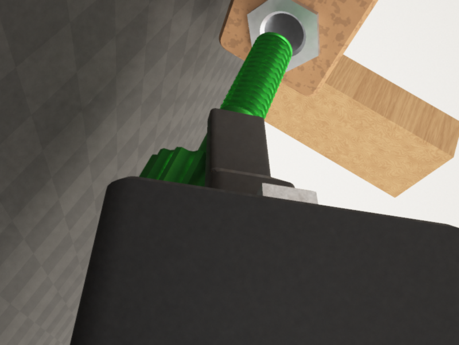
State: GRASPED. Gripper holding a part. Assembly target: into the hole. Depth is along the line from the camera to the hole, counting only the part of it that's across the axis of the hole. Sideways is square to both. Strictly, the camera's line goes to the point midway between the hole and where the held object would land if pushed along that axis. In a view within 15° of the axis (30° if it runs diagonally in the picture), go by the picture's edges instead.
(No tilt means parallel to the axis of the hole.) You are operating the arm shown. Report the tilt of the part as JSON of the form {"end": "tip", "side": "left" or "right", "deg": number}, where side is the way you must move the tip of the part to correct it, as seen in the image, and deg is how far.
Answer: {"end": "tip", "side": "right", "deg": 8}
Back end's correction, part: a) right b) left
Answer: b
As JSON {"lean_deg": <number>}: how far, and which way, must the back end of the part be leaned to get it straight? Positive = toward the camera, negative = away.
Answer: {"lean_deg": 6}
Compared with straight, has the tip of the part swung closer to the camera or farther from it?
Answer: closer
